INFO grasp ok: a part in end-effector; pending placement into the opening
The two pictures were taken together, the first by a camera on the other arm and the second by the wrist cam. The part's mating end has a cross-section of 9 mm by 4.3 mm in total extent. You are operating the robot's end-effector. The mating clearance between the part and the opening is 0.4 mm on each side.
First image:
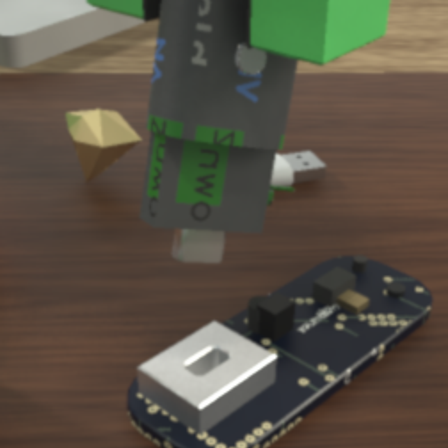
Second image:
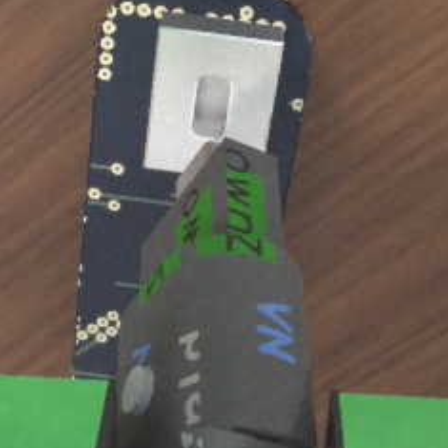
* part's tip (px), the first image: (196, 259)
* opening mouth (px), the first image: (207, 360)
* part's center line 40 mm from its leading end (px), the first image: (231, 31)
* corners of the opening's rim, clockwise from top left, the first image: (182, 365), (215, 344), (232, 355), (199, 376)
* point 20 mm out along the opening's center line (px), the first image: (207, 278)
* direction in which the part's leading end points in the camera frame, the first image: [-0.17, 0.93, 0.32]
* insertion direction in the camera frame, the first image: [-0.02, 0.80, 0.60]
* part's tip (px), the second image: (205, 166)
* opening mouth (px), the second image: (211, 108)
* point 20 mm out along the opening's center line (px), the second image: (205, 167)
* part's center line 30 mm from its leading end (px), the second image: (209, 361)
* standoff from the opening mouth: 25.7 mm
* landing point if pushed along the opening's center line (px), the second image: (213, 89)
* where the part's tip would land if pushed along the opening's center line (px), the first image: (197, 367)
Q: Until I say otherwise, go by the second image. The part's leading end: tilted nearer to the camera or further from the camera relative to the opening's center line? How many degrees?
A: nearer, 19°
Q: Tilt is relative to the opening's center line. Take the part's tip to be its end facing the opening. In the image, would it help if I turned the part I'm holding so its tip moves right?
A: Yes
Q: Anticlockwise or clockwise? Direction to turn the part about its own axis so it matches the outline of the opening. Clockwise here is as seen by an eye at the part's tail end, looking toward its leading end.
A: anticlockwise
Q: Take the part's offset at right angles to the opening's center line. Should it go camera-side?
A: No.
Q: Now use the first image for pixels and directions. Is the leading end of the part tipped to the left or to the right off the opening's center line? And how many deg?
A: left, 9°
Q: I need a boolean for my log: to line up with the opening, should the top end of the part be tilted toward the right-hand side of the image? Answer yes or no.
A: no
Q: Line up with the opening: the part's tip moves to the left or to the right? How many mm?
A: right, 2.1 mm
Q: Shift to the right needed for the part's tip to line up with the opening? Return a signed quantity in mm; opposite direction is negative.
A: 2.1
